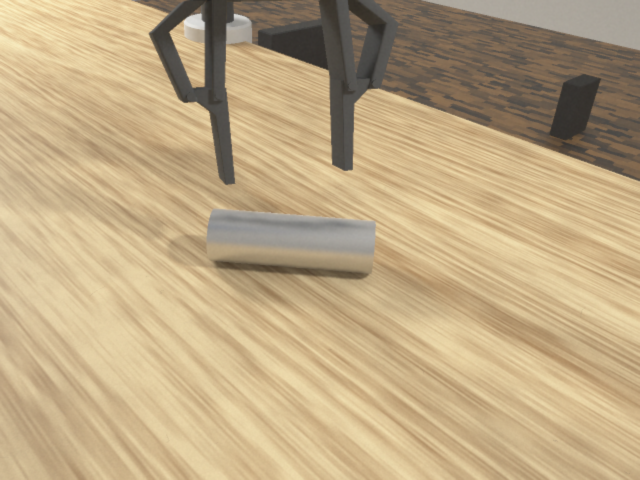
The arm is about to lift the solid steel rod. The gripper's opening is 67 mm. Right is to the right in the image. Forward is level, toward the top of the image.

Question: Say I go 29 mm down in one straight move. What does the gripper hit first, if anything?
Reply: The solid steel rod
